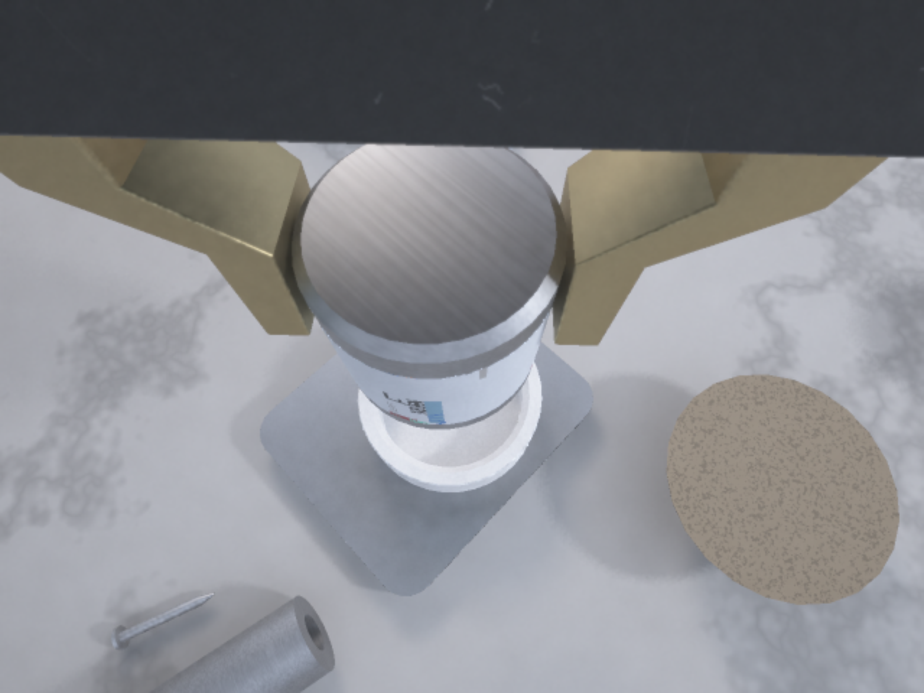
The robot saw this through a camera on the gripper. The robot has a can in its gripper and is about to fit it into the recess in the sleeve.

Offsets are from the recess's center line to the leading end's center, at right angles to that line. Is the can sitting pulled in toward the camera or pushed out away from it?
Pulled in toward the camera, 2.6 mm.
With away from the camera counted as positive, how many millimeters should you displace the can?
2.6 mm
